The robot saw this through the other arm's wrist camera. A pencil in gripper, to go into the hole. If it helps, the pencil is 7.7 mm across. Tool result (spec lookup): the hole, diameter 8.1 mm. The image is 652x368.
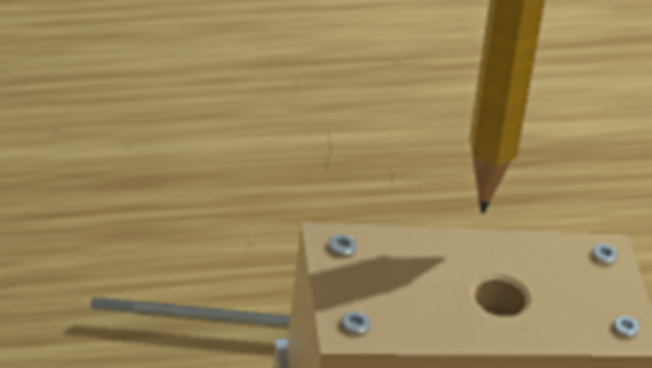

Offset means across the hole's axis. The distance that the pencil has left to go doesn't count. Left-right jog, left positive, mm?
-6 mm
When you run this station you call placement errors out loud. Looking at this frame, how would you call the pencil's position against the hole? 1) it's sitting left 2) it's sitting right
1
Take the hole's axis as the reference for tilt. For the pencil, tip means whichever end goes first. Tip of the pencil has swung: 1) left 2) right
2
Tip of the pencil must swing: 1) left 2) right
1
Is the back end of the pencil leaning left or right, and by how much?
Left, 3°
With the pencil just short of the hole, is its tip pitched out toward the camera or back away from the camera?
Back away from the camera
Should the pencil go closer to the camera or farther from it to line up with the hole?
Closer
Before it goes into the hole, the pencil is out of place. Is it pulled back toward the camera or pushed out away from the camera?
Pushed out
